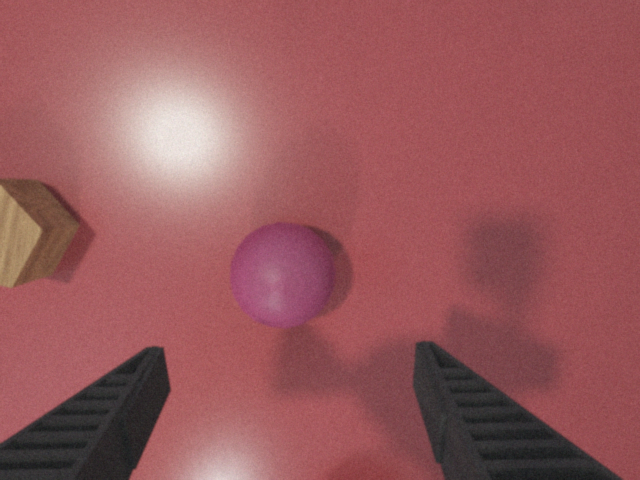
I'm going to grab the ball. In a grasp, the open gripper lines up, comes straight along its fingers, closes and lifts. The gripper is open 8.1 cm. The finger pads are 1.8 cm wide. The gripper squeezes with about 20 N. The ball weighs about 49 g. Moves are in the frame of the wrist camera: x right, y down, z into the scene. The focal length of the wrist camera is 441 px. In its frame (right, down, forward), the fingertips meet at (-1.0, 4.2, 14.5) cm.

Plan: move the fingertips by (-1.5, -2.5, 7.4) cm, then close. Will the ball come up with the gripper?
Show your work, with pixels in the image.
Open fingertips: (189, 274) and (352, 270)
Their height above the table: 3.4 cm
Way in: clear.
The fingers overlap it by 2.1 cm from their tips.
Width at the pads: 5.1 cm
Once gripped, the pads press on it about 10° from head-on.
Weight: about 49 g
Center of mass: (283, 274)
The pads can hold that.
Answer: Yes.

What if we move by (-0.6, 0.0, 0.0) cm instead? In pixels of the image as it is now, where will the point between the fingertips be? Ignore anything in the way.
(271, 366)

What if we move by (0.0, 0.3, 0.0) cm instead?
(290, 374)

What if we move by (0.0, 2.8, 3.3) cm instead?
(295, 412)

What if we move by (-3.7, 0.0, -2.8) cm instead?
(144, 396)
